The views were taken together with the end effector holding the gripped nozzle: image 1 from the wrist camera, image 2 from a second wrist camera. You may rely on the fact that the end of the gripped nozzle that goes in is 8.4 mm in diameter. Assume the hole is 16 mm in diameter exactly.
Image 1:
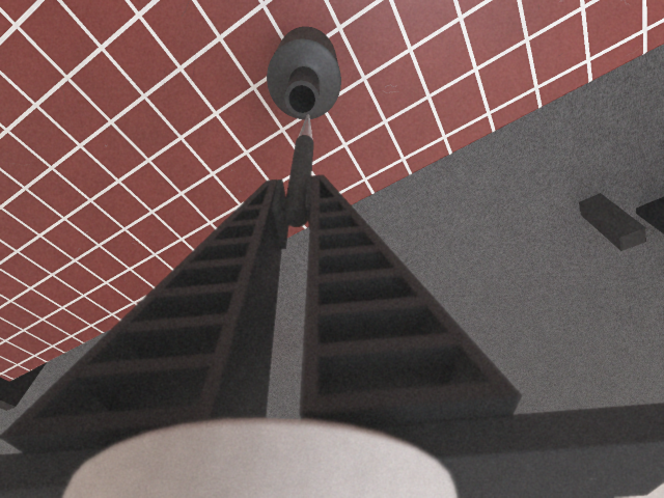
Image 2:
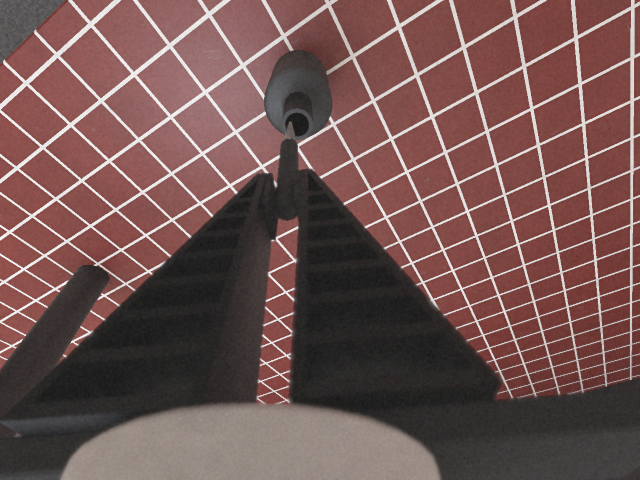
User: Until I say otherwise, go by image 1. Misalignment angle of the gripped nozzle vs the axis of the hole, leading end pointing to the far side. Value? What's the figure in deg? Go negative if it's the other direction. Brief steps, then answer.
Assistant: If it were straight, the gripped nozzle would be seen about 17° from end-on
It's seen about 19° from end-on
Its back end leans 19 - 17 = 2° to the far side, so its leading end points to the near side
So: -2
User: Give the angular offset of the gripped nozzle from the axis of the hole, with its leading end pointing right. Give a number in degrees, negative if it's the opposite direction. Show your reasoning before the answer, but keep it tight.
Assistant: Leading end at (308,115)
50 mm back along its center line: (303,151)
If it were straight, that would be at (306,148)
The difference has a component of 2.0 px left
At about 2.1 px/mm, that's 2.0 / 2.1 = 1.0 mm
Its back end leans asin(1.0 / 50) = 1° that way, so its leading end points right
So: 1
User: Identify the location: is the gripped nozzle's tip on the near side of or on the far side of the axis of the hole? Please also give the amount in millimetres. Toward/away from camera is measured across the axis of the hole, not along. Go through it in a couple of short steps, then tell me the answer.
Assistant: Image 1: leading end at (308,115), hole at (302,99)
Image 2: leading end at (290,122), hole at (297,124)
Let g be the gap along the axis, d the offset away from image 1's camera, and s the offset to the right in image 1
s ≈ 4.5 mm
In image 1 it looks 8.1 mm out along the axis: 0.26 g + 0.97 d - 0.04 s = 8.1
In image 2 it looks -0.9 mm out along the axis: 0.33 g - 0.94 d - 0.04 s = -0.9
Solving: g = 12.6 mm, d = 5.2 mm
So: 5.2 mm to the far side
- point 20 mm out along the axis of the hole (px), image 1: (300,109)
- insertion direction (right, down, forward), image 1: [-0.03, -0.62, 0.79]
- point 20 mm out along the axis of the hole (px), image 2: (296,136)
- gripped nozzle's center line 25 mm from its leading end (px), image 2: (289,136)
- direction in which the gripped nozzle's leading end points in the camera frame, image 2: [-0.06, -0.59, 0.80]
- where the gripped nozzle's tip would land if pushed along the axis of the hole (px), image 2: (291,116)
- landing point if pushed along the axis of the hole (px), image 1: (308,109)
